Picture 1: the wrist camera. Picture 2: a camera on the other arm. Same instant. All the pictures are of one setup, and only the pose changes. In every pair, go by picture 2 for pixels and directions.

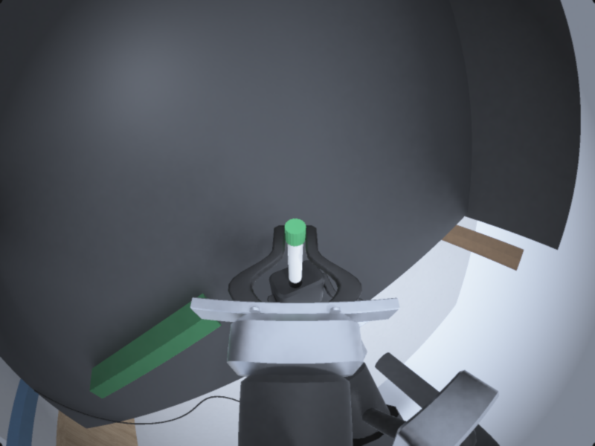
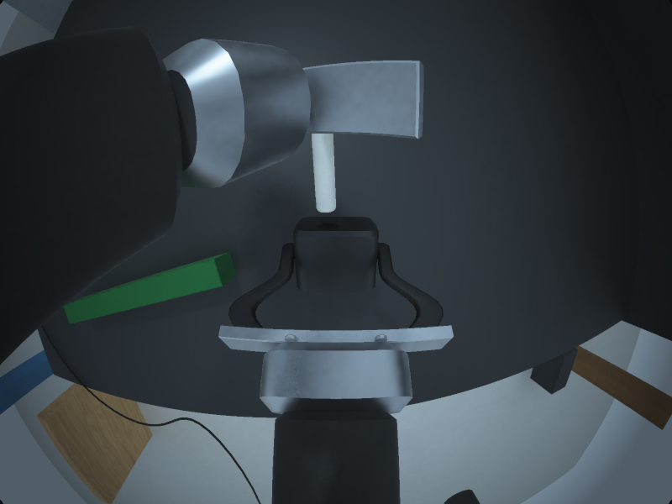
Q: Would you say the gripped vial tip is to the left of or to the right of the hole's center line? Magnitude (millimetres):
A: left, 1 mm

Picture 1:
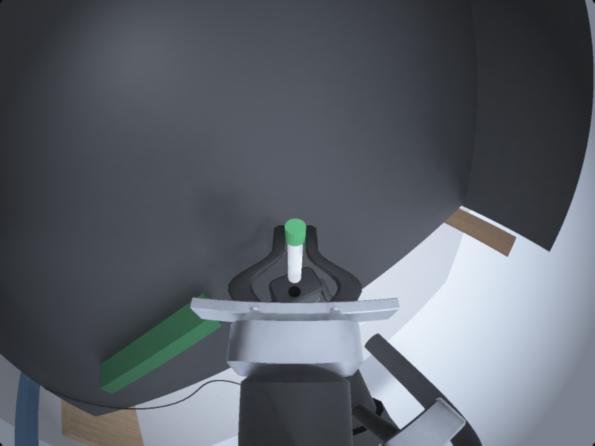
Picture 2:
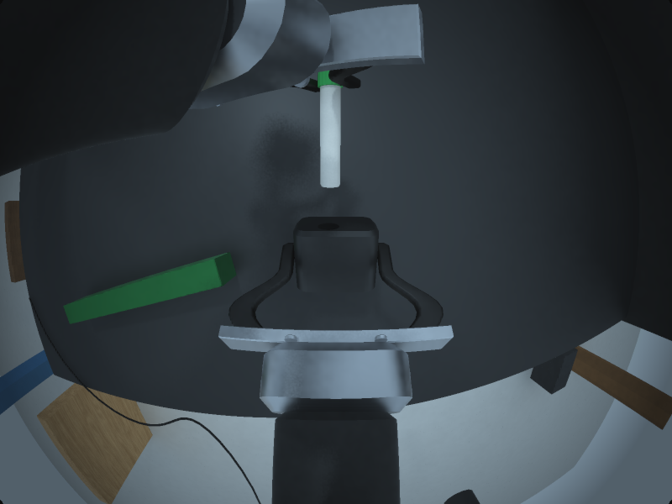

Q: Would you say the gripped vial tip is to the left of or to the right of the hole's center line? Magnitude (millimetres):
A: right, 1 mm

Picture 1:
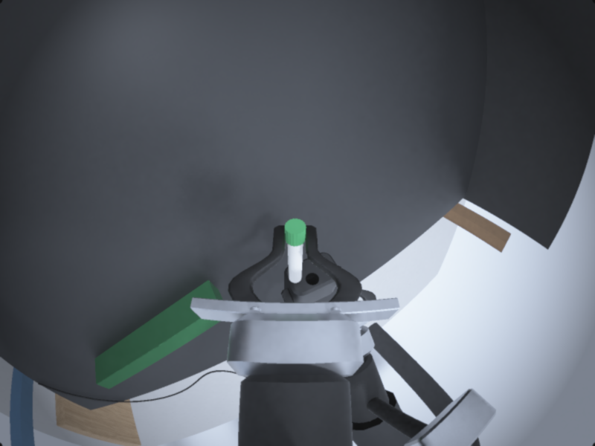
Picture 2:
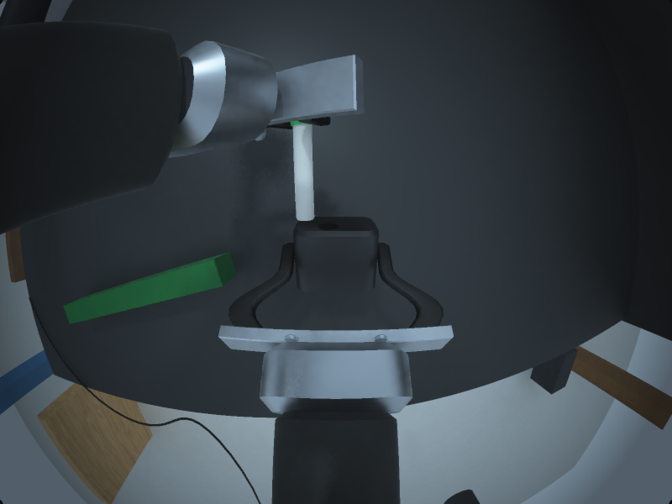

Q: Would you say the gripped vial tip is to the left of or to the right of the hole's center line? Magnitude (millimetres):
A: left, 11 mm

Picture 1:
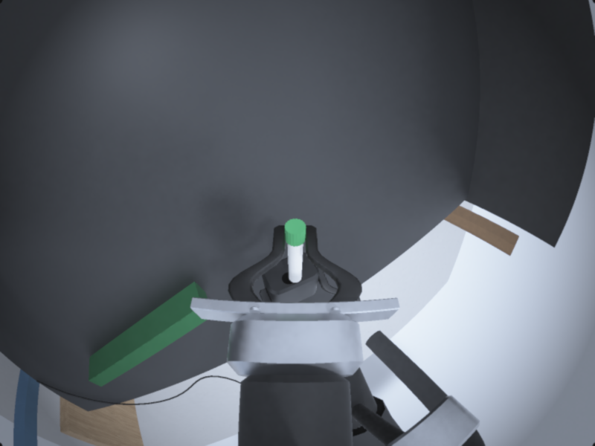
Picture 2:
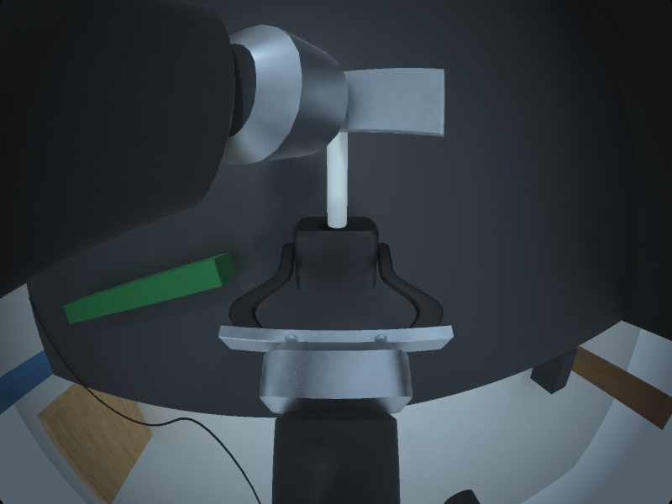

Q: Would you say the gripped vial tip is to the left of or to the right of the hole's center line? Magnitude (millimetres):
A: right, 4 mm
